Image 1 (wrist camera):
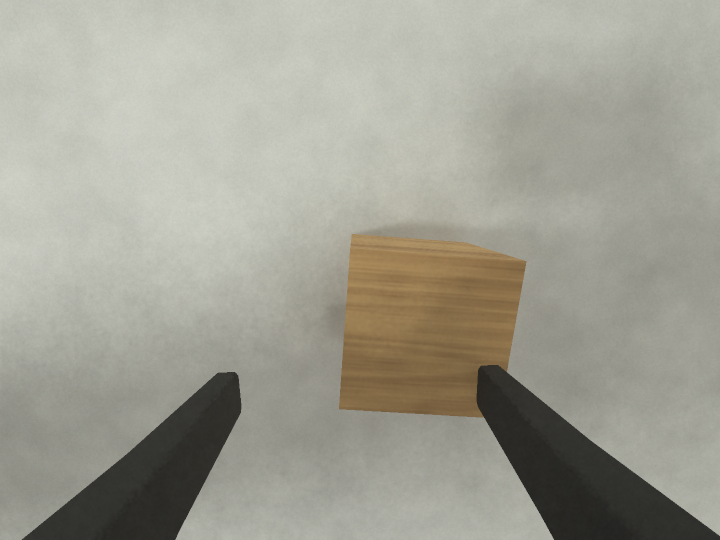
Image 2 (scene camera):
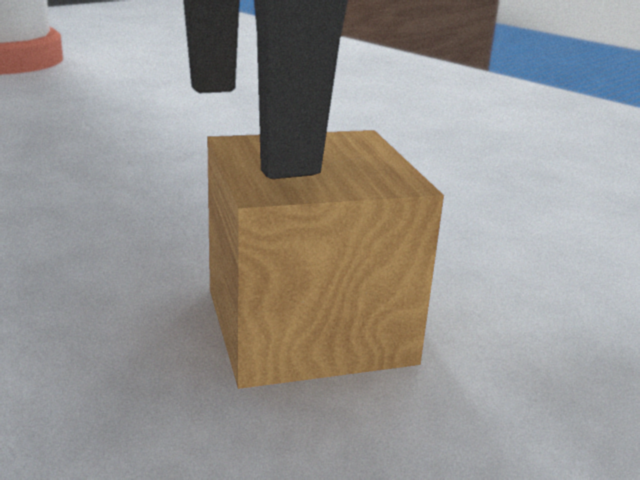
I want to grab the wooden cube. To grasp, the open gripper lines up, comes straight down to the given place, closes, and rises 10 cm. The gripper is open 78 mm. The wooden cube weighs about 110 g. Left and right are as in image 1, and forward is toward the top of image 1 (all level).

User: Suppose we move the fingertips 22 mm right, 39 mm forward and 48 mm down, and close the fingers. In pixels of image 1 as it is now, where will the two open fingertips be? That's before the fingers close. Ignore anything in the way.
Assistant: (320, 254) and (492, 250)

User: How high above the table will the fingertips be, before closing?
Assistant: 14 mm

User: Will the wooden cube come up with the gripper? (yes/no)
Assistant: yes

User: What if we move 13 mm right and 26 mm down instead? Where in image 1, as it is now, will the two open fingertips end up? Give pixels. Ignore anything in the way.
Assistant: (294, 355) and (485, 350)
